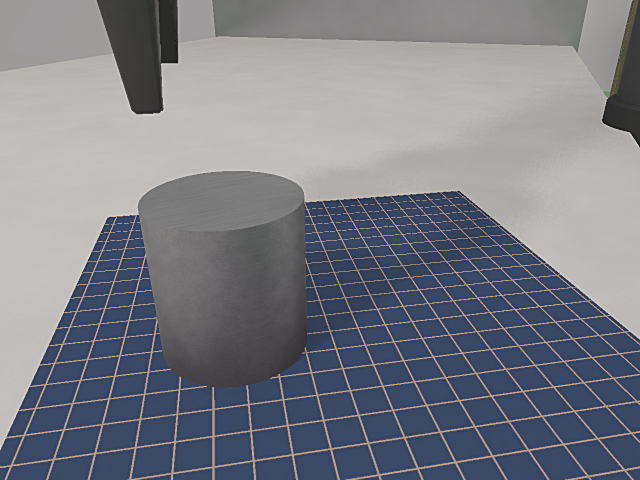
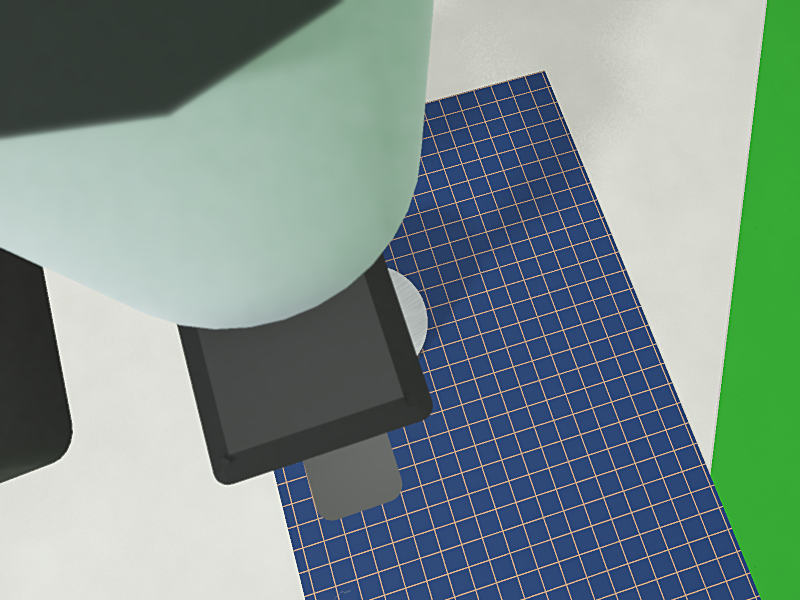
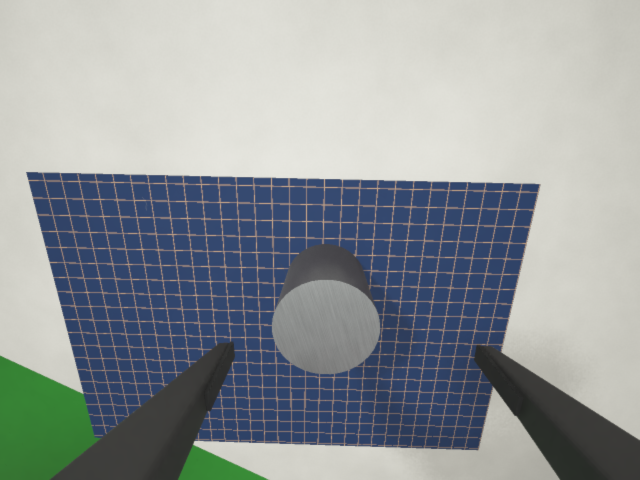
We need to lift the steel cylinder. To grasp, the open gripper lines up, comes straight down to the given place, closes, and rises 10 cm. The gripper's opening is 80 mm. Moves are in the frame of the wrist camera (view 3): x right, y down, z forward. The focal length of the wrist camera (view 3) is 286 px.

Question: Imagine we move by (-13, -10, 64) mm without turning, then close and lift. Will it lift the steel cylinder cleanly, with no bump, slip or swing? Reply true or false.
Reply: true

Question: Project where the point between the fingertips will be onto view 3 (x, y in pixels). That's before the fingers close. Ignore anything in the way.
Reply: (317, 288)

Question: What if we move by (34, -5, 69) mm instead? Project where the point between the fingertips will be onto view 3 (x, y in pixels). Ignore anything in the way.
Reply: (399, 294)

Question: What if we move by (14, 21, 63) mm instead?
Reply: (365, 344)

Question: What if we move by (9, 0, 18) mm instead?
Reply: (370, 333)

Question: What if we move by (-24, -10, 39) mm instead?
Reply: (293, 297)

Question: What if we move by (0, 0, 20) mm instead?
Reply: (348, 331)

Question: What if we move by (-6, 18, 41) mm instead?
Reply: (330, 354)

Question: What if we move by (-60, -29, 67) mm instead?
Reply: (234, 254)
